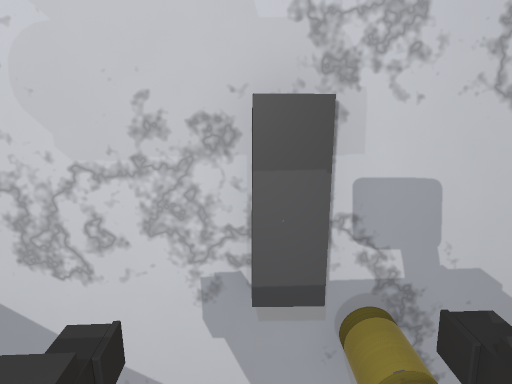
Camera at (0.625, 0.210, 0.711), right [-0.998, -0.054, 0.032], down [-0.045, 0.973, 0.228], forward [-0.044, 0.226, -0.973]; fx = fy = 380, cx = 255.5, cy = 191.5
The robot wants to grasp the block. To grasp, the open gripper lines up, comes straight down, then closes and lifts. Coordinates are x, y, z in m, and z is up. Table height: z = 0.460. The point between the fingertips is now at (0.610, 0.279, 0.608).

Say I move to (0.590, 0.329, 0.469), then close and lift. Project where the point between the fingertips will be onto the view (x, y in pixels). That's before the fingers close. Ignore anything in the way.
(285, 281)

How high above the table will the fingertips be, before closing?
0.009 m

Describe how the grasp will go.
It's held firmly, and lifts cleanly.

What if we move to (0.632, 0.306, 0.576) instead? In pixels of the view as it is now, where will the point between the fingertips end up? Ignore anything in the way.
(214, 346)

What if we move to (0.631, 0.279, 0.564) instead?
(221, 271)

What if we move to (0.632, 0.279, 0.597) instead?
(213, 313)

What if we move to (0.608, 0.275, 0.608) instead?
(287, 325)

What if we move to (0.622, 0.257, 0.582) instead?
(245, 238)
